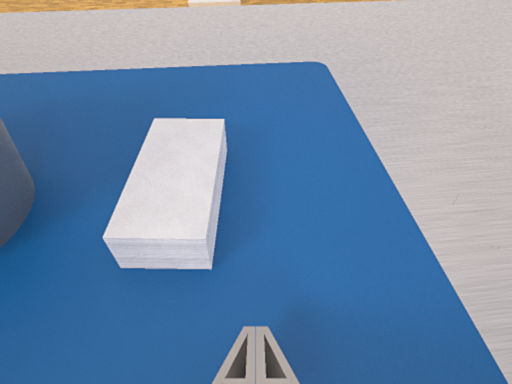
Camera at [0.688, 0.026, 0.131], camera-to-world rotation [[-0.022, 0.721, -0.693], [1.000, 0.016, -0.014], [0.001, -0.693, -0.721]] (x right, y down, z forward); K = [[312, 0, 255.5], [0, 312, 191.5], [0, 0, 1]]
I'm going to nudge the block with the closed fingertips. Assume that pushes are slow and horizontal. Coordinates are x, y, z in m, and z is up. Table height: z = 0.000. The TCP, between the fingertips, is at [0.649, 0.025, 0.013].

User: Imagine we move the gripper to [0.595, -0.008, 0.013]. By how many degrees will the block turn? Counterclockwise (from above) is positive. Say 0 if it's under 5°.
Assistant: 0
